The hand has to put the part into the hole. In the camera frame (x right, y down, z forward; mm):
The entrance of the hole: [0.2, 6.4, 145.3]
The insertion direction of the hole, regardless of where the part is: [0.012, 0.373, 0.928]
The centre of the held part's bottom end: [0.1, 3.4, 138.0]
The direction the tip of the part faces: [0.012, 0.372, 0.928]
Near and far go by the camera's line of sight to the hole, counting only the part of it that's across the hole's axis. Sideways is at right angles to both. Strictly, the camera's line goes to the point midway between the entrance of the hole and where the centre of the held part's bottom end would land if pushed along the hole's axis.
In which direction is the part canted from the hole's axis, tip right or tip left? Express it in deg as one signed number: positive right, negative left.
0.0
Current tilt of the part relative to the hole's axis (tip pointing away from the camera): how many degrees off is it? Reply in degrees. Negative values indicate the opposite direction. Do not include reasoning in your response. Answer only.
0.0
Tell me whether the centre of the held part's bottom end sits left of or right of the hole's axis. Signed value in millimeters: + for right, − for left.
-0.1
